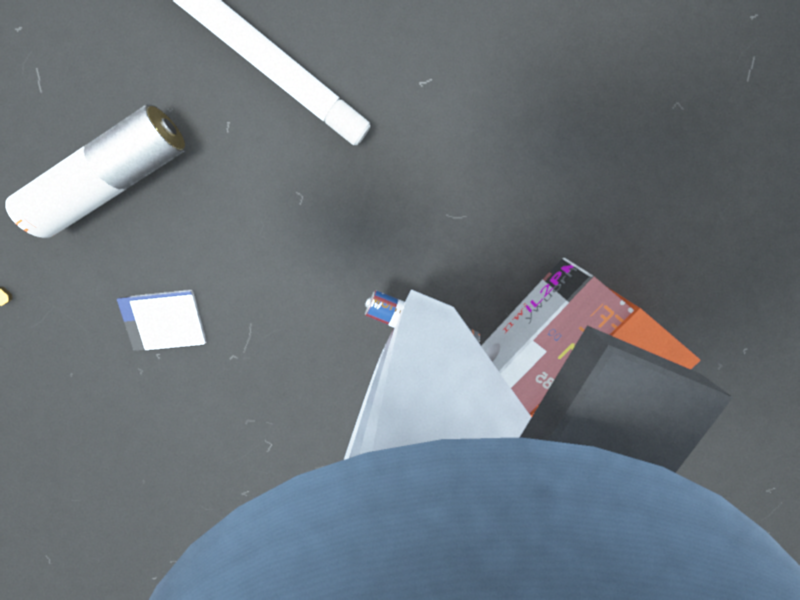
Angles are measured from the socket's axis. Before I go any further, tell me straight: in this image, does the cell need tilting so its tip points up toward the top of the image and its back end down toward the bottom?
No

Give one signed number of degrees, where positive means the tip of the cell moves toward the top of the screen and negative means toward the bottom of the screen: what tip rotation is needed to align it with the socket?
-15

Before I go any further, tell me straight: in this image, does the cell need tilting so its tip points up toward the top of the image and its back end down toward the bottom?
No

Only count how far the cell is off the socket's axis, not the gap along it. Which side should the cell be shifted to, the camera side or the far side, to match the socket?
The far side, 3.5 mm.

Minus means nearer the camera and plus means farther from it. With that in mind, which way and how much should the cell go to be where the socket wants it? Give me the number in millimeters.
+3.5 mm

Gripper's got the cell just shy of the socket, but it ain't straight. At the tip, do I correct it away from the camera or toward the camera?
Away

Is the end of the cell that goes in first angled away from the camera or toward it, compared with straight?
toward

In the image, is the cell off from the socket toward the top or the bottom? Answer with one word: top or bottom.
bottom

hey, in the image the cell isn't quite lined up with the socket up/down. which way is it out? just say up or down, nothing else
down
